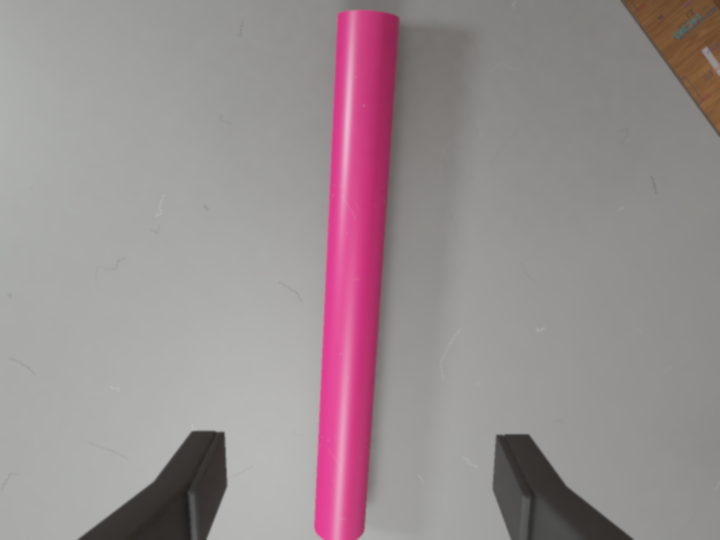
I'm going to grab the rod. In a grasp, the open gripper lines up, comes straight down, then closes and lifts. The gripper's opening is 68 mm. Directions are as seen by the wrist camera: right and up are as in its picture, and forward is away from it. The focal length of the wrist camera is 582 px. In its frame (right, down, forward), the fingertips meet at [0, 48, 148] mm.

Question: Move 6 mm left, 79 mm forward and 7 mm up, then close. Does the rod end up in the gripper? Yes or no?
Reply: No

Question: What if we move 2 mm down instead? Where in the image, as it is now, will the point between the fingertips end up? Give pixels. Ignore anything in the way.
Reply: [360, 468]

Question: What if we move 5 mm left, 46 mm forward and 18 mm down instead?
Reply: [345, 467]

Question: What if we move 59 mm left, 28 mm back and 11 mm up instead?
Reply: [72, 452]

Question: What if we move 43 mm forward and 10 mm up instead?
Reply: [360, 387]

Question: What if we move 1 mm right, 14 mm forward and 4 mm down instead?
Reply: [365, 459]

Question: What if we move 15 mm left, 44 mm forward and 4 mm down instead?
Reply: [315, 428]

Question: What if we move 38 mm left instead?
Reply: [209, 460]

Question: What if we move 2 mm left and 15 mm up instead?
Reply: [352, 400]
